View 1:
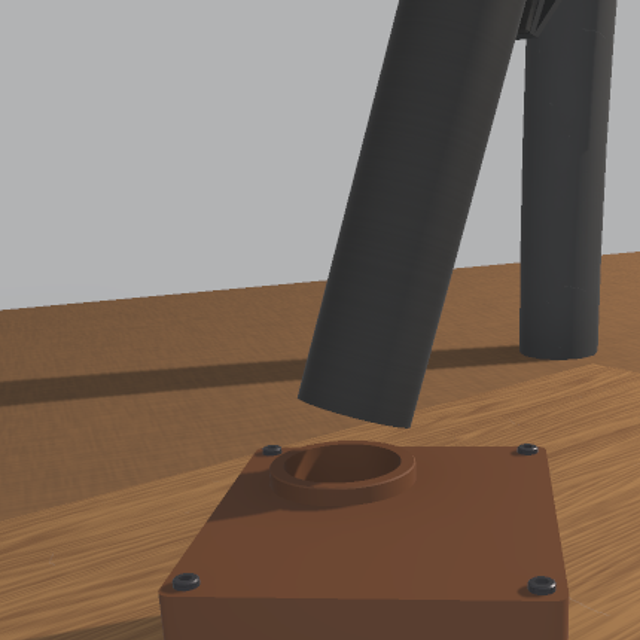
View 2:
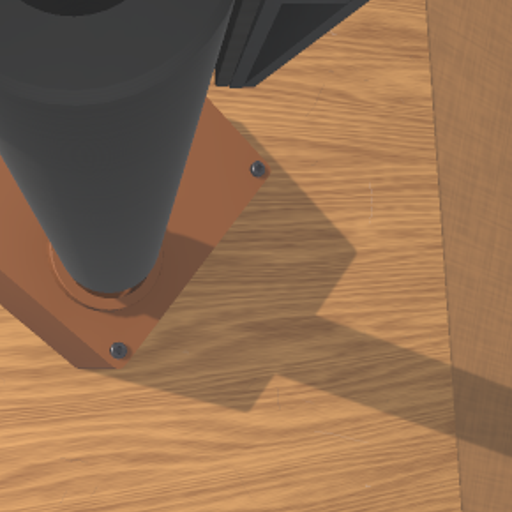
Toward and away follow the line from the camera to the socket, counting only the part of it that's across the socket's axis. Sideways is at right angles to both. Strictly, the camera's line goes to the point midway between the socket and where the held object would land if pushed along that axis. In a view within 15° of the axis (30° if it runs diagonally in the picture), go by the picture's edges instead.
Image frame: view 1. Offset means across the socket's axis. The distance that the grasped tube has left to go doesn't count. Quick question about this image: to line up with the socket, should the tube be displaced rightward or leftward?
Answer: It should be displaced leftward.
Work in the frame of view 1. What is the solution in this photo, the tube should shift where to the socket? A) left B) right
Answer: A
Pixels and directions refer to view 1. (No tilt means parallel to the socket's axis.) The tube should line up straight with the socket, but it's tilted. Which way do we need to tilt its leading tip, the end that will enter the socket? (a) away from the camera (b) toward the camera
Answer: a
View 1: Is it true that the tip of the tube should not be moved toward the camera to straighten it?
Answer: Yes
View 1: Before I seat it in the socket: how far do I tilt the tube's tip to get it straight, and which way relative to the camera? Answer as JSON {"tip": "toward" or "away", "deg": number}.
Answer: {"tip": "away", "deg": 10}
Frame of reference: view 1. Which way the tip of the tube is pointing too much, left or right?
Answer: It points too much to the left.
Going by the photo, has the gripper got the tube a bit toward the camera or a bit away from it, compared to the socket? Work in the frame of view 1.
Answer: A bit away from the camera, 2.5 mm.
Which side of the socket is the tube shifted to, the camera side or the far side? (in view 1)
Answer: The far side, 2.5 mm.
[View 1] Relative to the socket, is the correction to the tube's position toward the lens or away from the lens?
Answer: Toward the lens
